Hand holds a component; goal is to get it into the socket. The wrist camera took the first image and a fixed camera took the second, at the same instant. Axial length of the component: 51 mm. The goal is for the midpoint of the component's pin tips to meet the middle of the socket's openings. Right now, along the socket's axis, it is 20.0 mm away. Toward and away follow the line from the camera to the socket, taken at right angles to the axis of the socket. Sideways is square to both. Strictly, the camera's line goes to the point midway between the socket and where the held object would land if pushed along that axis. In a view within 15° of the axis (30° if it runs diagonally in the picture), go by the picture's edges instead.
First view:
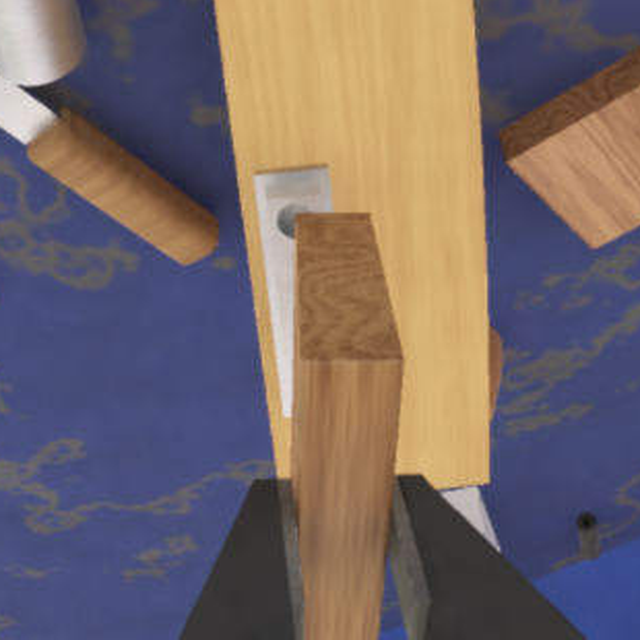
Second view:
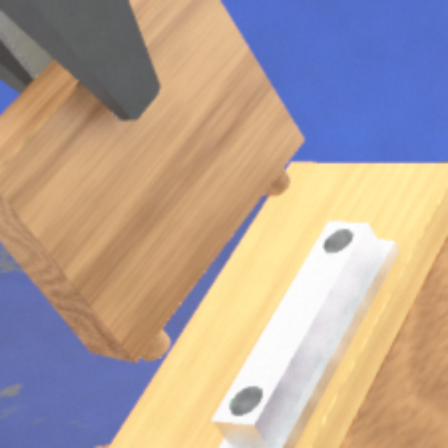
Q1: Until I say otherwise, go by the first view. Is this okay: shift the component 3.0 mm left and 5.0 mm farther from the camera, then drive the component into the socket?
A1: No. Roll the component 7 deg counterclockwise, as seen from its rear end. Then make that move, and slide it straight in.
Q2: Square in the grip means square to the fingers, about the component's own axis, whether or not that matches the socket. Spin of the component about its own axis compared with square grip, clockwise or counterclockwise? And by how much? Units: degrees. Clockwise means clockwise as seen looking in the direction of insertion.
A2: 0 deg
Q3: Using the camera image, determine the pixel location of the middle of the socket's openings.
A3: (306, 318)
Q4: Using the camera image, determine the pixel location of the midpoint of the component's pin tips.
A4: (325, 347)
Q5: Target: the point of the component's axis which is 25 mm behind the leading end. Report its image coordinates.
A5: (332, 431)
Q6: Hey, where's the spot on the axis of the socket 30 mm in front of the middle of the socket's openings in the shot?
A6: (310, 406)
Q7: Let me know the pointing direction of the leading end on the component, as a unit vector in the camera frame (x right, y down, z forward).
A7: [0.04, -0.29, 0.96]
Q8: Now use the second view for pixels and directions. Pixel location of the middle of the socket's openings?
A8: (293, 316)
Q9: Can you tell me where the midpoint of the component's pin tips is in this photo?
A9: (221, 265)
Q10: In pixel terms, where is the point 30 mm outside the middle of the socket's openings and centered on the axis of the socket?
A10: (223, 208)
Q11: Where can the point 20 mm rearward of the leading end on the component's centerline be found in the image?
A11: (168, 190)
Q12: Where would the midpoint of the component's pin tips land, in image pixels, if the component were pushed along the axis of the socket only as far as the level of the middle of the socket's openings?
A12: (268, 335)
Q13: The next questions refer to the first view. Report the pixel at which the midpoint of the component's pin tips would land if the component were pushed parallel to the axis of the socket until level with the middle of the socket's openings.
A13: (321, 293)
